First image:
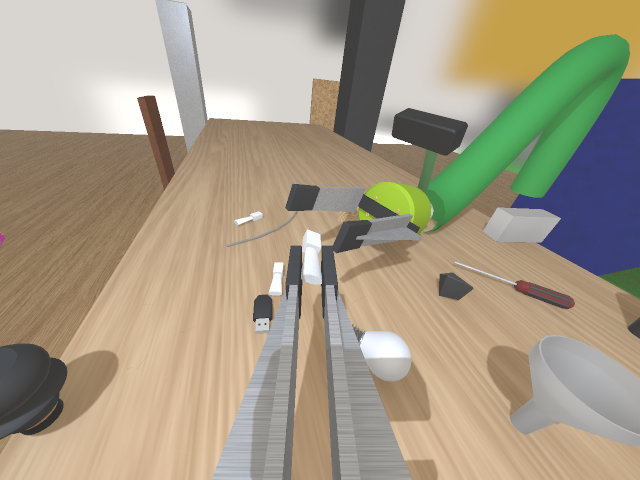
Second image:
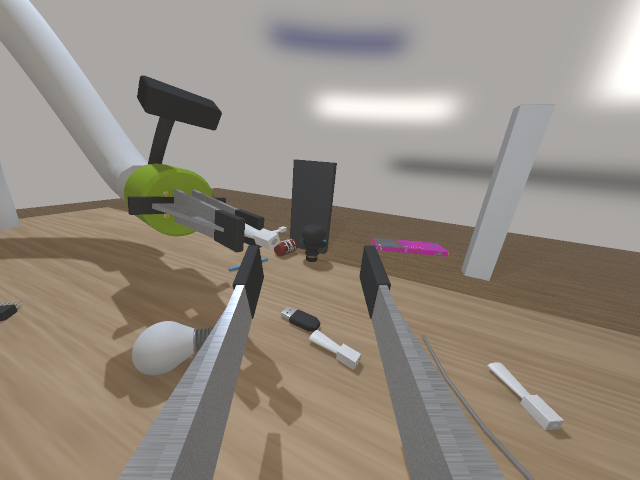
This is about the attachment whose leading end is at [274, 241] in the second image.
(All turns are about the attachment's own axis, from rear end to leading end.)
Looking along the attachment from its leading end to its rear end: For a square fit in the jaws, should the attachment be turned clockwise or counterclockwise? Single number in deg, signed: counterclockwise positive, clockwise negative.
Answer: -25
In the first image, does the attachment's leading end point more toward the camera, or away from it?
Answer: away
